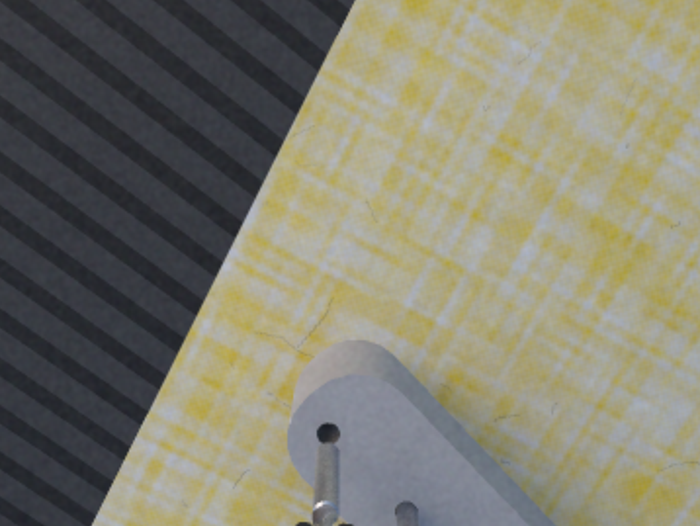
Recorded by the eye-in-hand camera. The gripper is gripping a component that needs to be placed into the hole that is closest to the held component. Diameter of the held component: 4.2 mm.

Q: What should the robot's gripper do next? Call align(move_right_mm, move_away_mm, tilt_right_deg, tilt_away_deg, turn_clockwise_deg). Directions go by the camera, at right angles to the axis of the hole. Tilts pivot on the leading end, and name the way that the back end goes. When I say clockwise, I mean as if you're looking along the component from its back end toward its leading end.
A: align(0.0, 0.1, 0, 0, 0)
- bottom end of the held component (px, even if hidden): (327, 452)
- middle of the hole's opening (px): (328, 433)
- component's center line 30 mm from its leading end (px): (325, 518)
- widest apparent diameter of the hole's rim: 23 px
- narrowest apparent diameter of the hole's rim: 22 px
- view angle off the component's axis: 19.7°
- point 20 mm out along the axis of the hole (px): (326, 471)
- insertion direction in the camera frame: [-0.02, -0.31, 0.95]
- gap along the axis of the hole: 11 mm
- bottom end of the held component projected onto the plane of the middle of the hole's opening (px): (328, 433)
